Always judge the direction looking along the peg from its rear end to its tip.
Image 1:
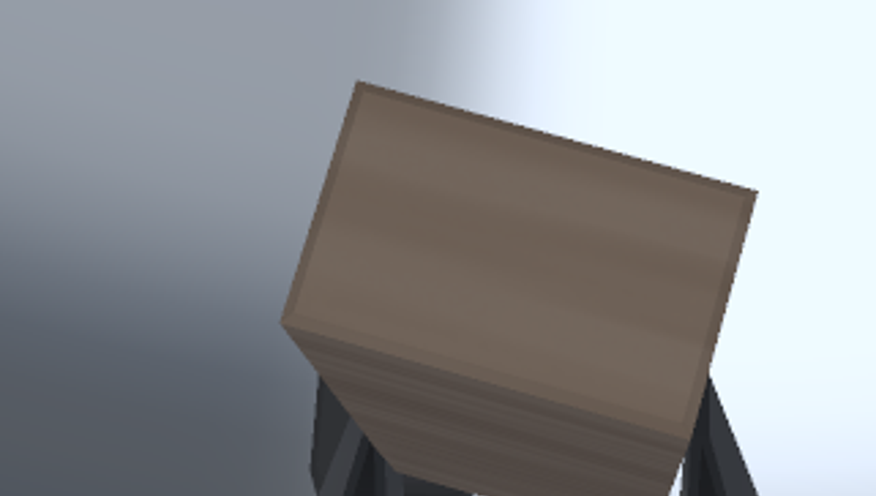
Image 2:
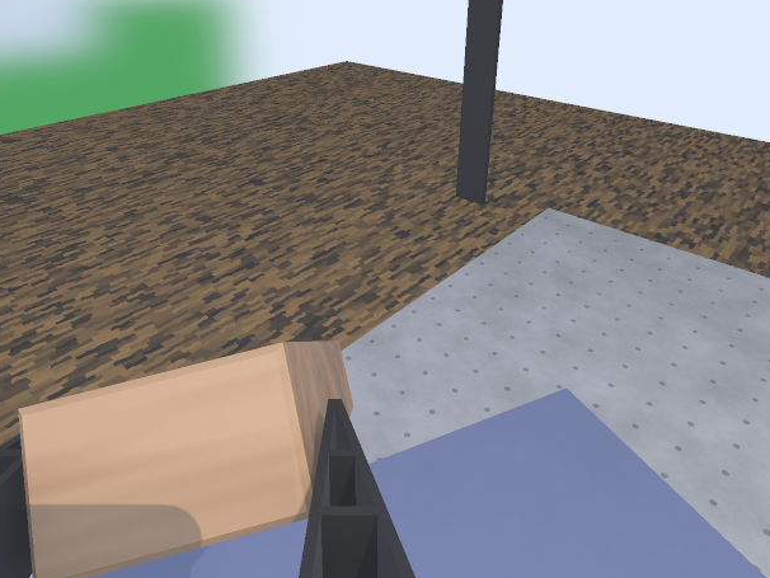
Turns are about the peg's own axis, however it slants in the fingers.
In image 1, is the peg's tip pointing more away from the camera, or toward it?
Toward
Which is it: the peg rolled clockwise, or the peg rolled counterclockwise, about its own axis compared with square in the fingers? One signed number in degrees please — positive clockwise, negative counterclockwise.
-13.8
